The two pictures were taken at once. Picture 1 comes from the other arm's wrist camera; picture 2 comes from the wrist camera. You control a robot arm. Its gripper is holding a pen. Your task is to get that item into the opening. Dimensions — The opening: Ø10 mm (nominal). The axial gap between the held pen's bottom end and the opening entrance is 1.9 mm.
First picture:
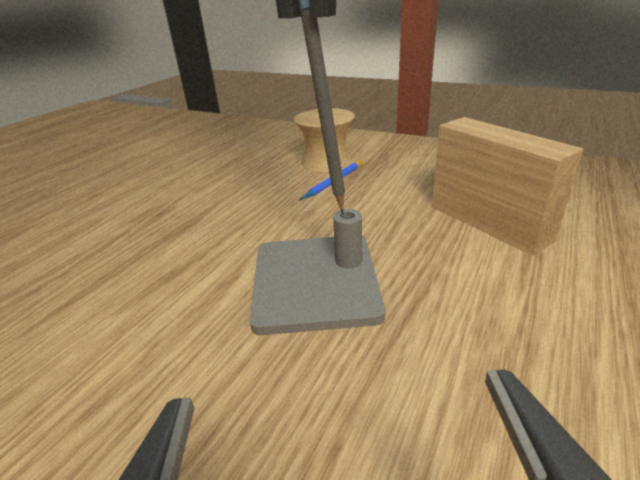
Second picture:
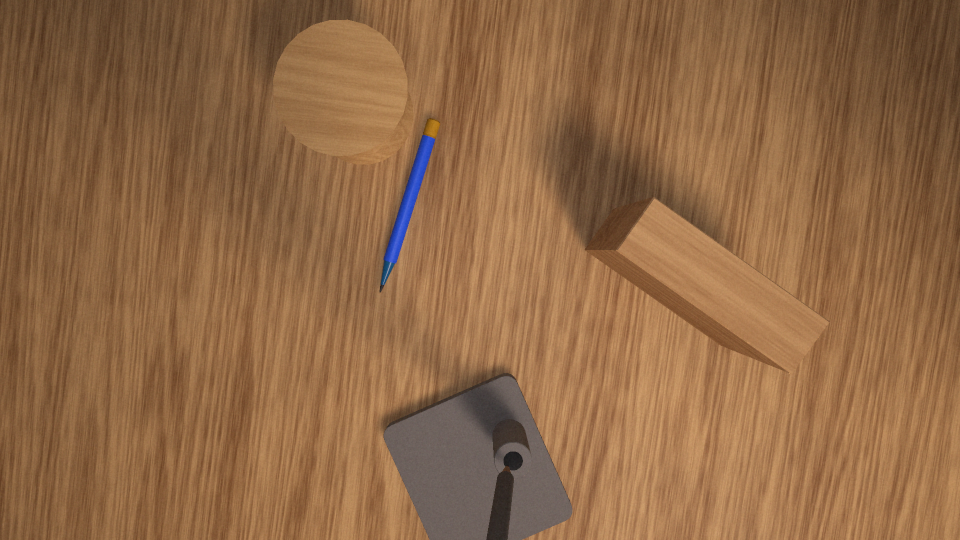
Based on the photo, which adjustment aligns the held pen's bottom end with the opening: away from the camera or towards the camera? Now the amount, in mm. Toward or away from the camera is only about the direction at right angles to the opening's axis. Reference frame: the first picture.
0 mm
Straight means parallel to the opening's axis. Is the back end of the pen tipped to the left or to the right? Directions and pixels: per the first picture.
left
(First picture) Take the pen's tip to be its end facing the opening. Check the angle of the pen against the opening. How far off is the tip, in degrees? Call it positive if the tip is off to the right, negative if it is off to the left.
+6.7°
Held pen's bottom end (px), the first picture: (342, 213)
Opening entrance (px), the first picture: (347, 215)
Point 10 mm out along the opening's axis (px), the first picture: (347, 202)
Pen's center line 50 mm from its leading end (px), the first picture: (330, 142)
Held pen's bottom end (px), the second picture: (507, 465)
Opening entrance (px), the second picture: (513, 460)
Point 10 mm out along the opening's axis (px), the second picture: (514, 468)
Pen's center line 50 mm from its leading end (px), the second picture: (500, 516)
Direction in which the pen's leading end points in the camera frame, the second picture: [0.11, -0.08, 0.99]
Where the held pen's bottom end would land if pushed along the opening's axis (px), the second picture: (507, 463)
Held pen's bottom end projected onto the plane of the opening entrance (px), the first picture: (342, 215)
